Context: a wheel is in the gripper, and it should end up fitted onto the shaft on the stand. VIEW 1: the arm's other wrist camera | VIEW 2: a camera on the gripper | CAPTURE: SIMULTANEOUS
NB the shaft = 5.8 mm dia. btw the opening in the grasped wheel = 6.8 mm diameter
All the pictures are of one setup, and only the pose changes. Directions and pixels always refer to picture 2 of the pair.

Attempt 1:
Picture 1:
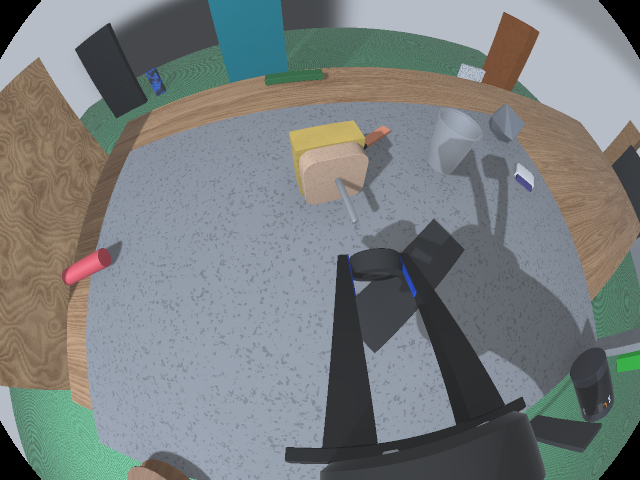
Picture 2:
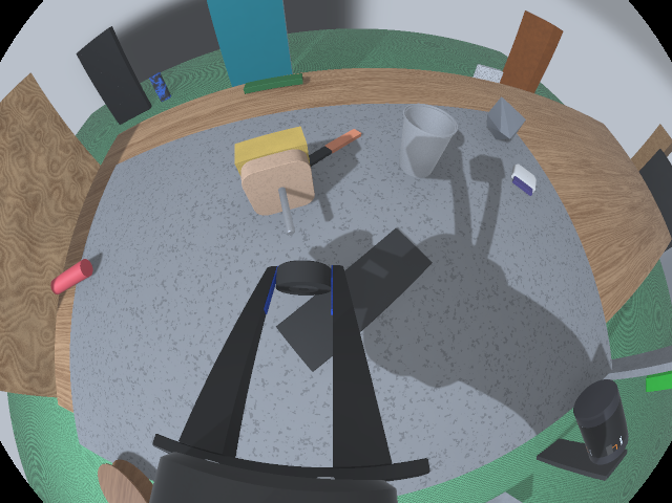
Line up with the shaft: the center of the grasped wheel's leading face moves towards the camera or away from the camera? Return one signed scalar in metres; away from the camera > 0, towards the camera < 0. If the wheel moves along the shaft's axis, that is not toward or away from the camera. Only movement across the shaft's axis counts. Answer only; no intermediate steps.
0.002
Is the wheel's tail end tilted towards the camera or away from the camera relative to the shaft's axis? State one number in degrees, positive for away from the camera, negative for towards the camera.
2
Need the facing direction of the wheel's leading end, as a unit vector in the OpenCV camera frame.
[-0.02, -0.92, 0.39]
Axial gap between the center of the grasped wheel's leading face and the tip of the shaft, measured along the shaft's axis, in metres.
0.030 m

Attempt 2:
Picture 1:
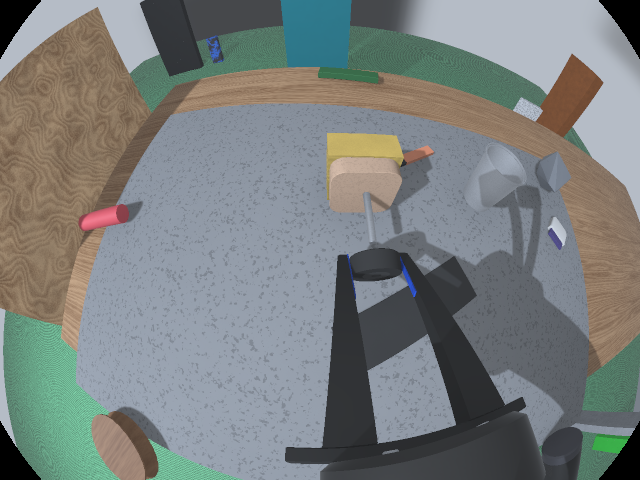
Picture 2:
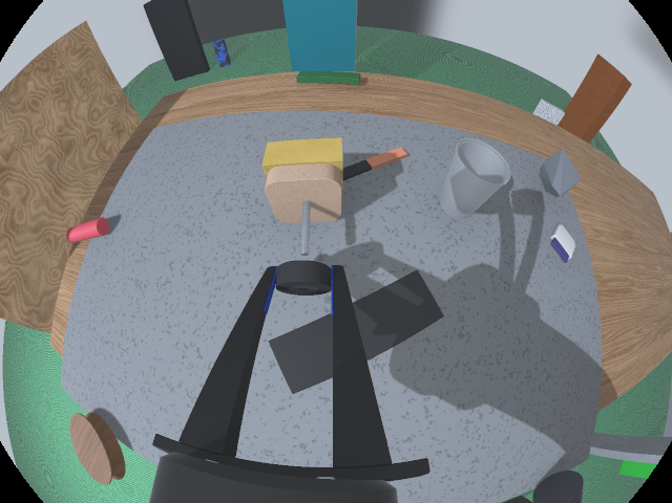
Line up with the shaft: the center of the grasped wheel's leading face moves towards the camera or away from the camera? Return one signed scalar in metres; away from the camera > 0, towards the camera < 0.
0.000
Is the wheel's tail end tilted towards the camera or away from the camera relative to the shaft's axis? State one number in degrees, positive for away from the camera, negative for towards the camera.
0
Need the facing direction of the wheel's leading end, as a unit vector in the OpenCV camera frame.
[-0.02, -0.92, 0.39]
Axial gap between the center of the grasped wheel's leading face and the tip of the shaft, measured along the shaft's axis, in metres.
0.011 m

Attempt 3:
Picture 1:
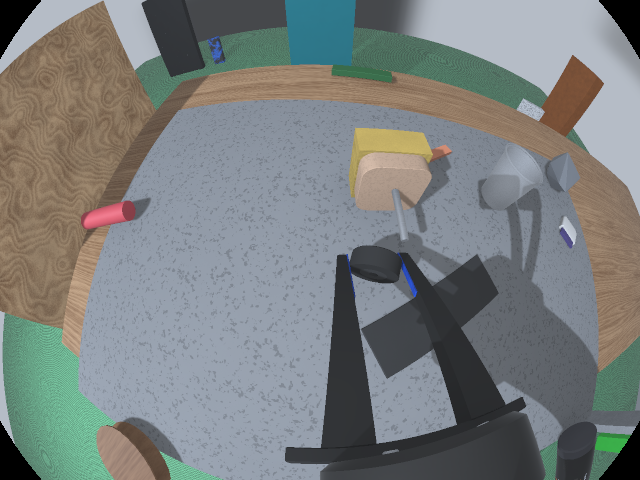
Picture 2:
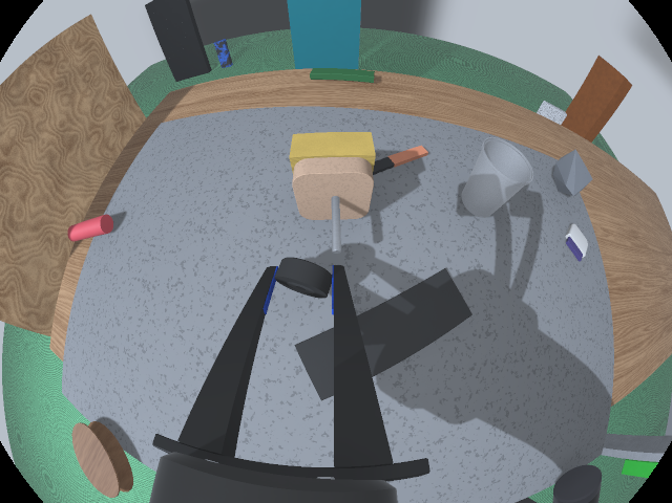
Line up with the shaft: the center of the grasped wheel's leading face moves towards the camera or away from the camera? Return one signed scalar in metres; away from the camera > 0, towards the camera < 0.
-0.009
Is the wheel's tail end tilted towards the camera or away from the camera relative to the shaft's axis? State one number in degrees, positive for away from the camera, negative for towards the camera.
1
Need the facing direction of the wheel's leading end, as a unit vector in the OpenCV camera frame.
[0.29, -0.88, 0.38]
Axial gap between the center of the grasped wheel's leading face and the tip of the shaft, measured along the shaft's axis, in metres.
0.008 m

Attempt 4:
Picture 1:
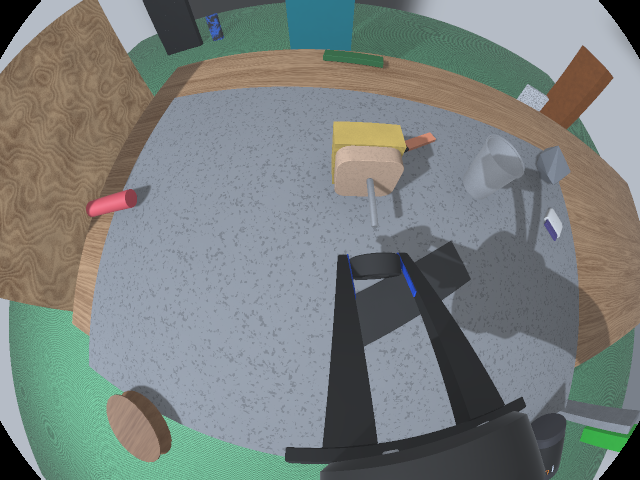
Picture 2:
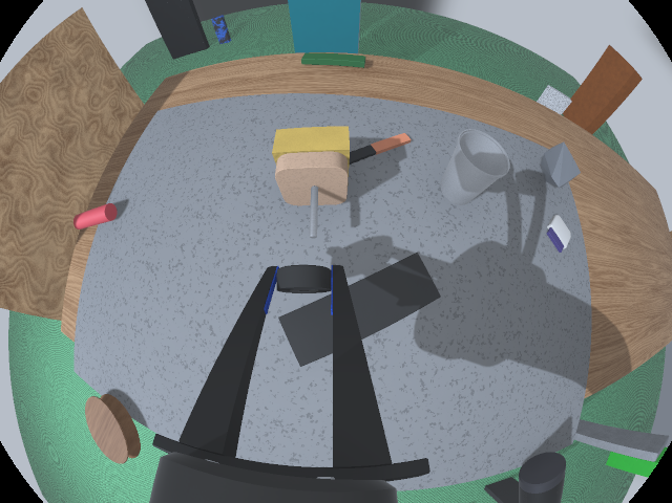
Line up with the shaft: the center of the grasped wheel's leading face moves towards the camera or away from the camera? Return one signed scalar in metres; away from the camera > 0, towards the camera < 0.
0.008
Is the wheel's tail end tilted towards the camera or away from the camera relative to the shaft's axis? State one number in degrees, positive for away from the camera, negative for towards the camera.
1
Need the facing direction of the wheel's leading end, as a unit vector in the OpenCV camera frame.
[-0.03, -0.96, 0.27]
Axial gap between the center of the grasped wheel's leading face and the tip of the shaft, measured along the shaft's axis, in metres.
0.026 m

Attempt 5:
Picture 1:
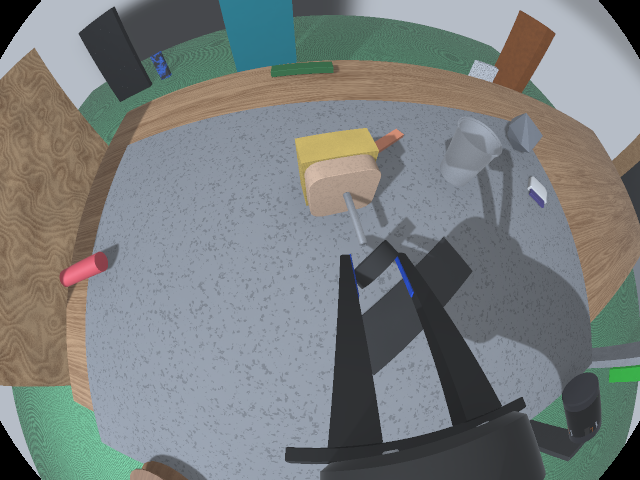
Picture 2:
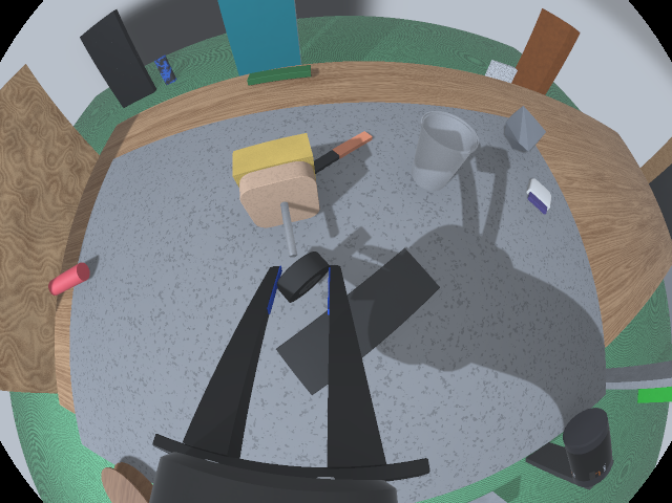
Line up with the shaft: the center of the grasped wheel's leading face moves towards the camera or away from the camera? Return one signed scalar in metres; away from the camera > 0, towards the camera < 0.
-0.002
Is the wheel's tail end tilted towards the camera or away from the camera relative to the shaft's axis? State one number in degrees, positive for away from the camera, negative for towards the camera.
2
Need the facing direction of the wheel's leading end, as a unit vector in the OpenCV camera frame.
[-0.68, -0.71, 0.18]
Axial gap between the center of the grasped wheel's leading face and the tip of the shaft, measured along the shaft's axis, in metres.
0.009 m

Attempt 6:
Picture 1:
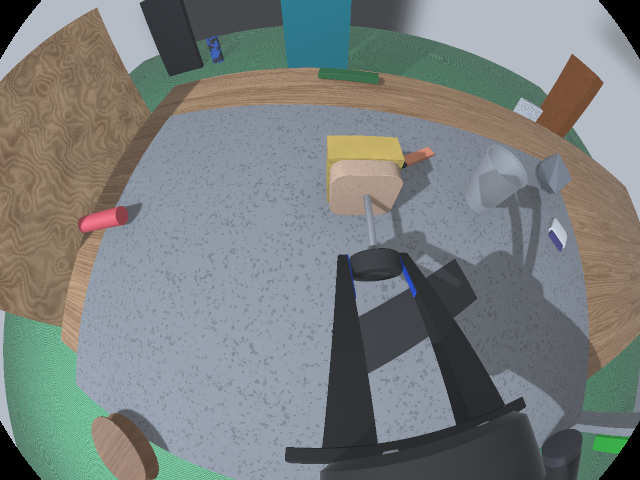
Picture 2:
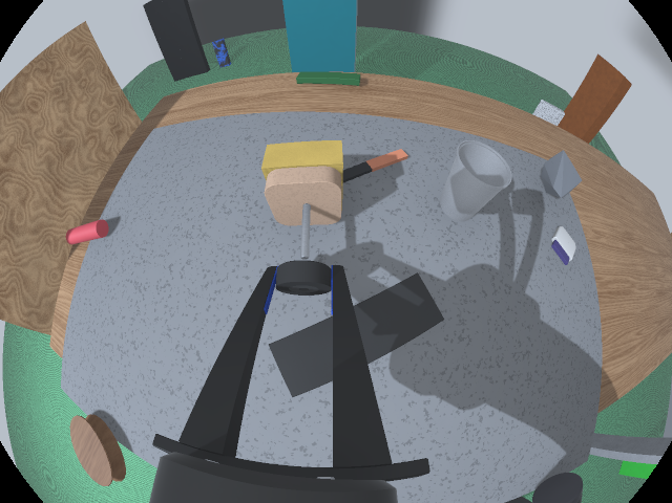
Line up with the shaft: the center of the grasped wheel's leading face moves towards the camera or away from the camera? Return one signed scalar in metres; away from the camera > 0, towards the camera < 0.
0.000
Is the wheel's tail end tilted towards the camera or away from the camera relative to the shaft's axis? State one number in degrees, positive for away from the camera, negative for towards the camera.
0
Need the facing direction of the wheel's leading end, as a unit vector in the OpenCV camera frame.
[-0.02, -0.92, 0.39]
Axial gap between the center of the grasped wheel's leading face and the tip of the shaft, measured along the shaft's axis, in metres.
0.008 m
